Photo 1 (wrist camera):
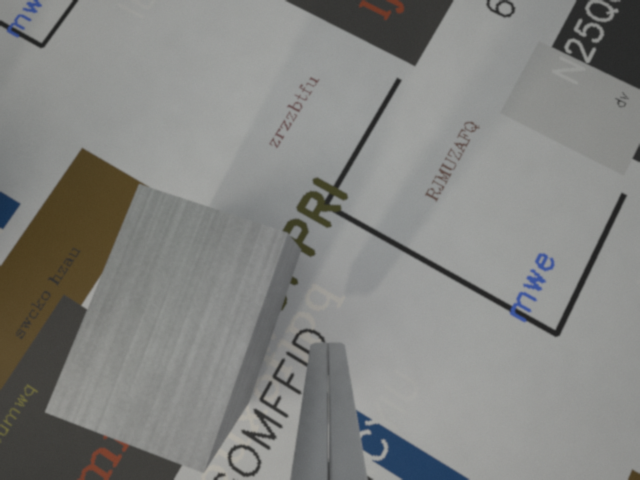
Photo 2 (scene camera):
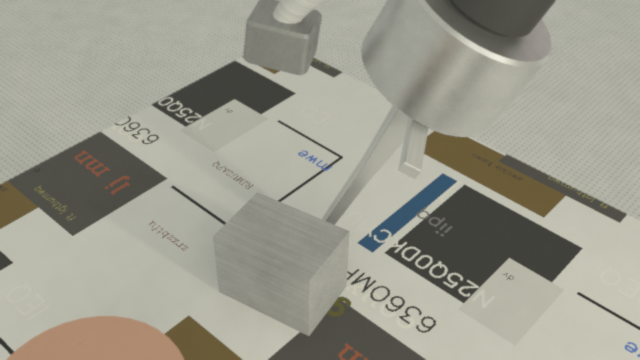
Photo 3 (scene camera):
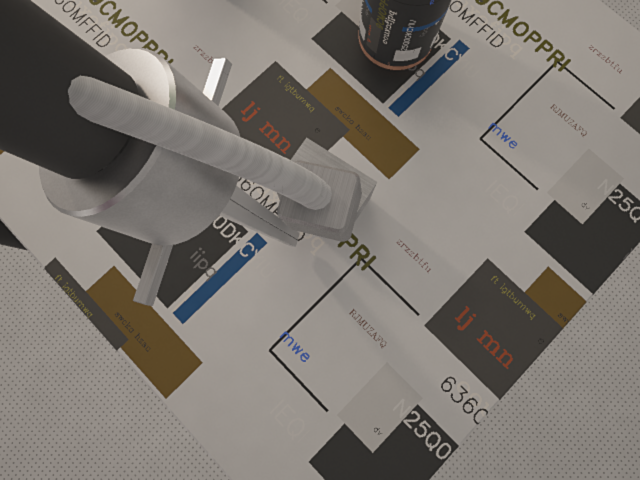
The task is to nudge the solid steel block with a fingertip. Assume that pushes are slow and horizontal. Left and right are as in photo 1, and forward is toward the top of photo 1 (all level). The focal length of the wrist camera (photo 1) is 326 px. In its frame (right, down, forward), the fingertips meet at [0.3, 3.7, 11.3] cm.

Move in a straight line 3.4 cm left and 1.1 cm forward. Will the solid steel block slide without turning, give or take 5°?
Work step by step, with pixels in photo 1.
The push goes from [327, 348] to [231, 314].
In photo 1, it goes mostly left.
The center of mass is at [203, 311]. Projected to the push's height, it's at [215, 308].
The push's line passes through the center of mass.
Pushing left, through the center of mass, slides it with almost no turn.
Answer: Yes.
